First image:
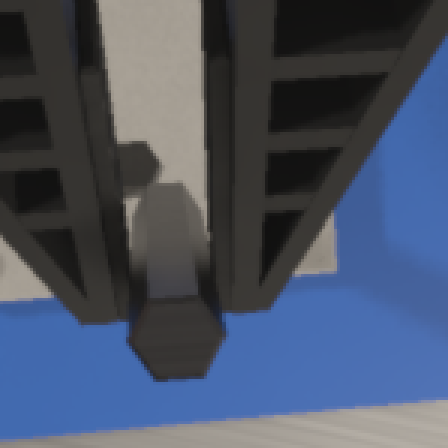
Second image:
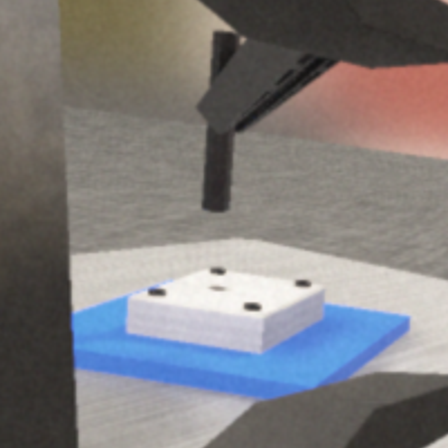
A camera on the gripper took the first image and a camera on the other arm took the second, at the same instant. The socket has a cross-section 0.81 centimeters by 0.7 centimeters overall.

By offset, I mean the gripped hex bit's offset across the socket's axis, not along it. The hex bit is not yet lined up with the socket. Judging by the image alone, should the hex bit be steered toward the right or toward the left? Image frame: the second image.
Toward the right
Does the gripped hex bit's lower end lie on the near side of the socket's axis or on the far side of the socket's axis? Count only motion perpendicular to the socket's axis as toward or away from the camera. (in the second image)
Near side
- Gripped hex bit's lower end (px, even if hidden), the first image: [167, 213]
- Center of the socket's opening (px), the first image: [132, 170]
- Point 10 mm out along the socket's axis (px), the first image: [131, 184]
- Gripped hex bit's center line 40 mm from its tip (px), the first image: [174, 308]
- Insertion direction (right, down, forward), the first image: [-0.06, -0.34, 0.94]
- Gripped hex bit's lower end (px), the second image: [215, 211]
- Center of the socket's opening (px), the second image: [219, 288]
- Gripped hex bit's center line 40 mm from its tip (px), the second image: [225, 66]
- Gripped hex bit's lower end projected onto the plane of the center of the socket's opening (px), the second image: [210, 290]
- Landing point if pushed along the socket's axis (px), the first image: [164, 177]
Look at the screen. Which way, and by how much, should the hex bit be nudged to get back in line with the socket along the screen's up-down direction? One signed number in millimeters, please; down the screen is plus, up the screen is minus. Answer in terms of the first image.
-0.9 mm
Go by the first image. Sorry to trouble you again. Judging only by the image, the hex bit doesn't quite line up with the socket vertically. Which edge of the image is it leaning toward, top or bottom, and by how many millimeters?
Bottom, 0.9 mm
